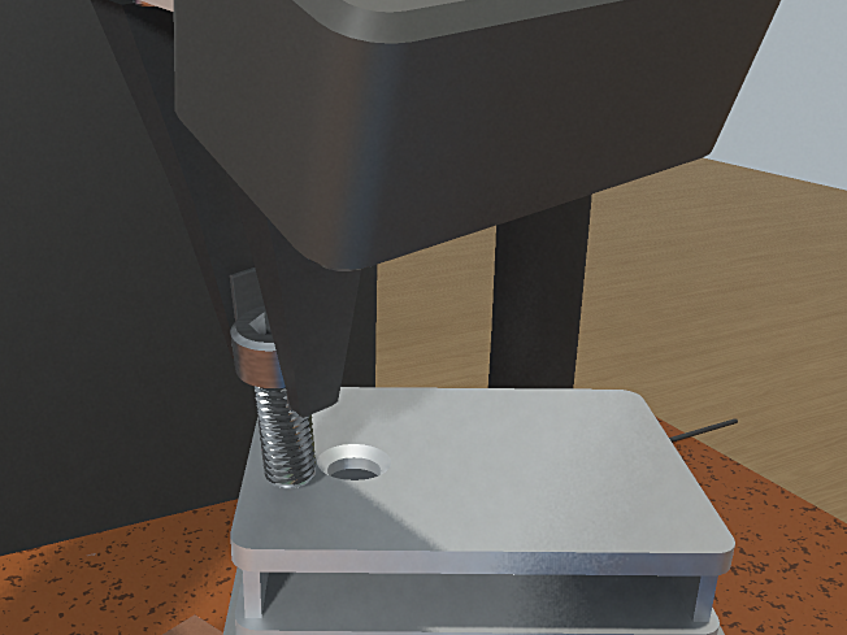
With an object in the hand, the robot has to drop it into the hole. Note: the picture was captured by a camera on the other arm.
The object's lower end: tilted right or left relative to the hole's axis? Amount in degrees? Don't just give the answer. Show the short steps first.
Lower end at [290, 473]
20 mm back along its center line: [281, 385]
If it were straight, that would be at [288, 377]
The difference has a component of 6.2 px left
At about 5.57 px/mm, that's 6.2 / 5.57 = 1.1 mm
Its top leans asin(1.1 / 20) = 3° that way, so its lower end points right
Answer: 3° right
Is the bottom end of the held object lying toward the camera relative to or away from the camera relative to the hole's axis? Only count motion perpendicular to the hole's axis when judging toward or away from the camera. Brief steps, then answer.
Lower end at [290, 473], hole at [354, 461]
Gap along the axis ≈ 2.6 mm
Pushed straight in, it lands at [290, 485]
Its miss has a component of 23.0 px toward the camera
Scale that way ≈ 2.54 px/mm
Offset = 23.0 / 2.54 = 9.1 mm
Answer: Toward
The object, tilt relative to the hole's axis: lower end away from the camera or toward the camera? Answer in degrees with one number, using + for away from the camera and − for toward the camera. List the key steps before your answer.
If it were straight, the object would be seen about 60° from end-on
It's seen about 52° from end-on
Its top leans 60 - 52 = 8° toward the camera, so its lower end points away from the camera
Answer: 8
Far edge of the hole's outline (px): [353, 448]
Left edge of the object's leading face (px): [265, 474]
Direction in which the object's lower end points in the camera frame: [0.04, 0.85, 0.53]
